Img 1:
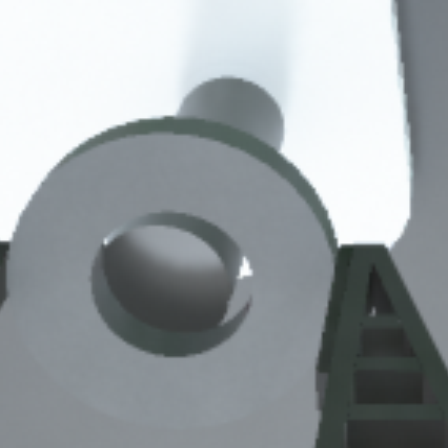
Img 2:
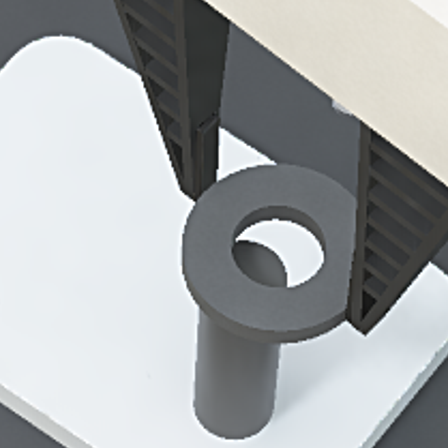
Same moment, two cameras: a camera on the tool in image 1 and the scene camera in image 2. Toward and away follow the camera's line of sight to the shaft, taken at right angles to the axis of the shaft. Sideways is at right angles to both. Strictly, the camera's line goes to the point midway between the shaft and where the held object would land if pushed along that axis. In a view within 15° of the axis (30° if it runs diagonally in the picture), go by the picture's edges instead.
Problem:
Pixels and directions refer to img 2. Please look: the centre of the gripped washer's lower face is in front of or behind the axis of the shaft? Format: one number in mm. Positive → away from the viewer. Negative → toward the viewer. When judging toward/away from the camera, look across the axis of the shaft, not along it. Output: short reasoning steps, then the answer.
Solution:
Img 2: leading end at [276, 260], shaft at [243, 277]
Img 1: leading end at [181, 263], shaft at [159, 289]
Let g be the gap along the axis, d the offset away from img 2's camera, and s the offset to the right in img 2
s ≈ 5.0 mm
In img 2 it looks 3.1 mm out along the axis: 0.5 g + 0.87 d - 0.01 s = 3.1
In img 1 it looks -3.0 mm out along the axis: 0.5 g - 0.42 d - 0.75 s = -3.0
Solving: g = 3.1 mm, d = 1.9 mm
So: 1.9
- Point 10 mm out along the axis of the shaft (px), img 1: [137, 341]
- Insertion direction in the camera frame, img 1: [-0.02, -0.26, 0.97]
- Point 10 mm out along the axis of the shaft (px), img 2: [246, 245]
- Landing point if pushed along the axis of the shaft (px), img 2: [275, 270]
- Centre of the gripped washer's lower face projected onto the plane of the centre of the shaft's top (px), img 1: [187, 248]
